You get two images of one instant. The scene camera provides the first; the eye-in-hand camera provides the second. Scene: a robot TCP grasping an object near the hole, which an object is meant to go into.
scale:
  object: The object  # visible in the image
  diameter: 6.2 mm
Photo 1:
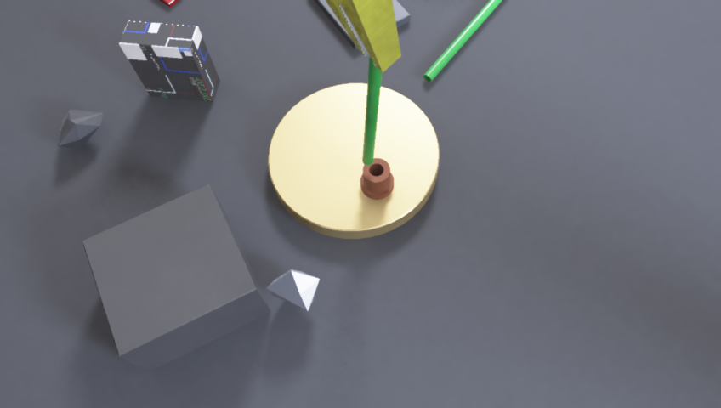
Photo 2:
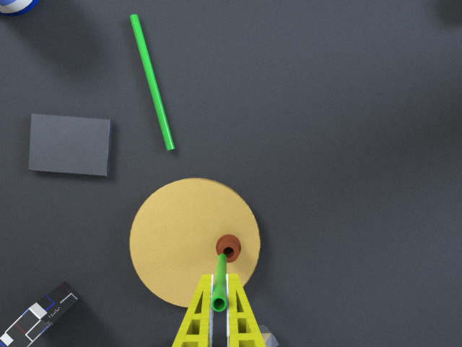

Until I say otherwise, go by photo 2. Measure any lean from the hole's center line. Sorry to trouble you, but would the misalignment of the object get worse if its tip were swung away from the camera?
Yes

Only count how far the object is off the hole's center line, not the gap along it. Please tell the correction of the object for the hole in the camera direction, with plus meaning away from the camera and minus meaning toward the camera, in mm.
-2.3 mm

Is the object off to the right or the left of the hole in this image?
The left

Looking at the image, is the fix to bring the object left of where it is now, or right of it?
The fix is to bring it right.

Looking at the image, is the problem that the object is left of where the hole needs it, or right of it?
It's left of it.
